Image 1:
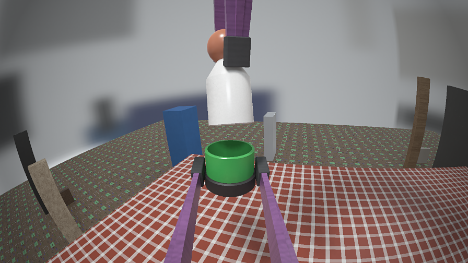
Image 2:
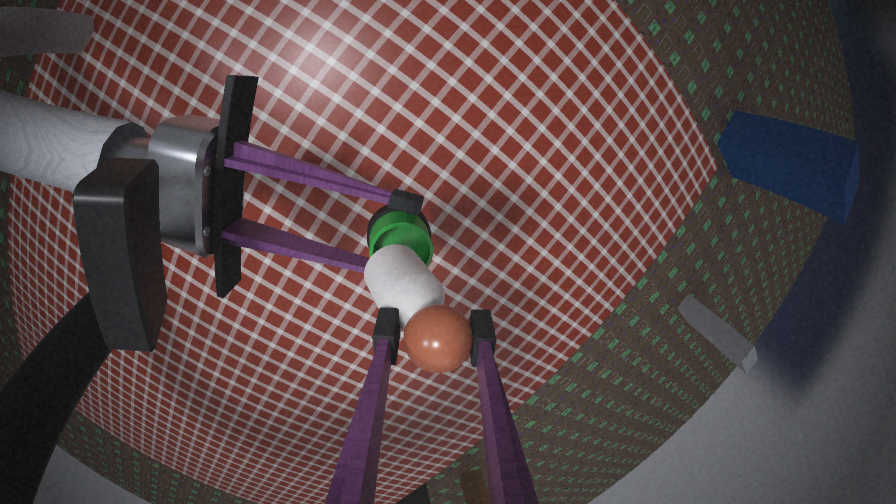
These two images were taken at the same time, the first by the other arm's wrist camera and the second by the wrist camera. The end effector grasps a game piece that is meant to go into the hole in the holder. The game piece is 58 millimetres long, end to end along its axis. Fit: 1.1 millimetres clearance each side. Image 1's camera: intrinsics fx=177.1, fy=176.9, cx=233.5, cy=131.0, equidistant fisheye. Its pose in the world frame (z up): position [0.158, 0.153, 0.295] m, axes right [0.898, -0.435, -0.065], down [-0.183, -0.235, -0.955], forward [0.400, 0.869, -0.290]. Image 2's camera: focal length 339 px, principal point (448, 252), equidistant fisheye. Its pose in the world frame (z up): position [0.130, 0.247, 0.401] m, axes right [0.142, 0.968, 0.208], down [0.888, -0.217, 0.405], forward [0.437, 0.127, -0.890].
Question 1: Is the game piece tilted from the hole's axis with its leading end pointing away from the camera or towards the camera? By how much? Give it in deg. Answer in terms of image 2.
2° towards
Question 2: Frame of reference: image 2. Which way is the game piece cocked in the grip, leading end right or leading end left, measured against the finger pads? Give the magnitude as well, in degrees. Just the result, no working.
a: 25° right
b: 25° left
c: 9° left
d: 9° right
b
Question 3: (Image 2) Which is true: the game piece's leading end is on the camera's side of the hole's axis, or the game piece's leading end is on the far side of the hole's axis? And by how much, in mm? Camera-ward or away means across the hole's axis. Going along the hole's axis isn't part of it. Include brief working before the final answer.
Image 2: leading end at (392, 270), hole at (401, 252)
Image 1: leading end at (231, 124), hole at (229, 147)
Let g be the gap along the axis, d the offset away from image 2's camera, and s the offset to the right in image 2
s ≈ -5.4 mm
In image 2 it looks 6.8 mm out along the axis: 0.46 g + 0.89 d + 0.03 s = 6.8
In image 1 it looks 12.9 mm out along the axis: 0.93 g + 0.12 d + 0.35 s = 12.9
Solving: g = 16.0 mm, d = -0.4 mm
Final answer: 0.4 mm to the camera's side
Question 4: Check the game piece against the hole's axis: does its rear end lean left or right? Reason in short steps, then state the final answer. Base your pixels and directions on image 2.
Leading end at (392, 270)
50 mm back along its center line: (442, 344)
If it were straight, that would be at (401, 350)
The difference has a component of 41.1 px right
At about 3.17 px/mm, that's 41.1 / 3.17 = 13.0 mm
Its rear end leans asin(13.0 / 50) = 15° that way, so its leading end points left
Final answer: right
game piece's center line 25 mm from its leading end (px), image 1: (228, 81)
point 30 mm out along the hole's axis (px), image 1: (228, 98)
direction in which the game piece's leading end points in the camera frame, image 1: [0.07, 1.00, 0.03]
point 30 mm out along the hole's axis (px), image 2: (407, 287)
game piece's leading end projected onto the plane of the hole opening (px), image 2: (390, 253)
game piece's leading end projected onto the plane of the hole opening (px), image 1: (231, 151)
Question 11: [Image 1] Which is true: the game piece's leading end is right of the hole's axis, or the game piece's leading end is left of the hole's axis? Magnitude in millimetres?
1.3 mm right
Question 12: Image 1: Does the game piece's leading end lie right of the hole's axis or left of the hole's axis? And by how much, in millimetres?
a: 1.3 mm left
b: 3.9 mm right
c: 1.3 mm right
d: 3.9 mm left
c
